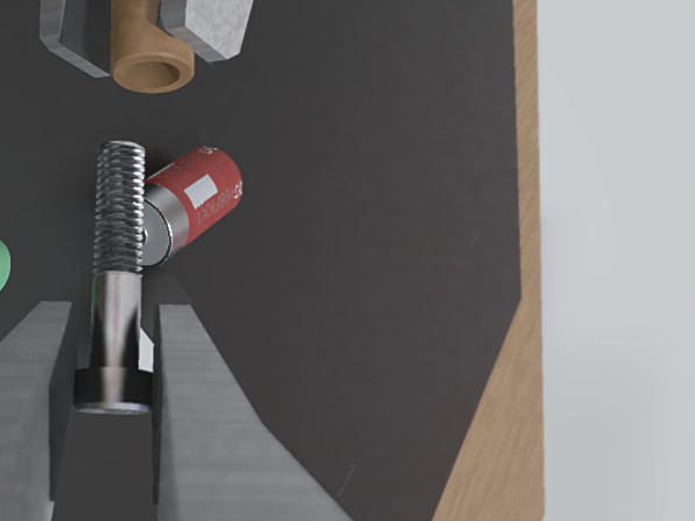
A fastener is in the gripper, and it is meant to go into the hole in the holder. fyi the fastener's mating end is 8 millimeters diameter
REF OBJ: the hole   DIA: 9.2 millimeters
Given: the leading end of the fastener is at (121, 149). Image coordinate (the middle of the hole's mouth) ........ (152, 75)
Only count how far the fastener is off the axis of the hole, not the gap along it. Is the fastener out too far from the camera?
Yes
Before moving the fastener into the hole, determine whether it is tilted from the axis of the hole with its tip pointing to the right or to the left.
right
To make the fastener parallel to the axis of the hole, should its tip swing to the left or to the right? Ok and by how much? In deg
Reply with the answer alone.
left, 1.7 degrees
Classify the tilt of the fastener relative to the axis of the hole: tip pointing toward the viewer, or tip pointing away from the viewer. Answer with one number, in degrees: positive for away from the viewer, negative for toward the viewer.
0.7
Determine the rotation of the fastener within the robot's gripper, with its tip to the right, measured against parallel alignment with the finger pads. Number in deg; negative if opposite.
0.0
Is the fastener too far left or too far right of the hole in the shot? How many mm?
Left, 5 mm
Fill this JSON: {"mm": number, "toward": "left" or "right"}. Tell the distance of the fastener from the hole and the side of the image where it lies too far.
{"mm": 5, "toward": "left"}
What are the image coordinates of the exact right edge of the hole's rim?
(180, 75)
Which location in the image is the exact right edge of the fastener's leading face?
(144, 150)
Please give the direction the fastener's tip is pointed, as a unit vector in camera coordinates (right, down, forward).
[0.02, -0.98, 0.19]
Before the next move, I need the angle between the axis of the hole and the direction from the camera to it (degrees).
62.7 degrees
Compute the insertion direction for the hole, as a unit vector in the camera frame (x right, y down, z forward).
[0.00, -0.98, 0.18]
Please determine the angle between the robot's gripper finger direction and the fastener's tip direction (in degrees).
60.6 degrees
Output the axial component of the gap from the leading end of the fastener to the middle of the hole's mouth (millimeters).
12 mm
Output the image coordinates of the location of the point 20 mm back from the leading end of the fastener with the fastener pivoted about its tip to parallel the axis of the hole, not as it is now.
(121, 267)
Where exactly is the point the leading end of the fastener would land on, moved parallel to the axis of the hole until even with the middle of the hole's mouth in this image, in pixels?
(121, 81)
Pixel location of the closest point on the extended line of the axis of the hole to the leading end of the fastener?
(152, 143)
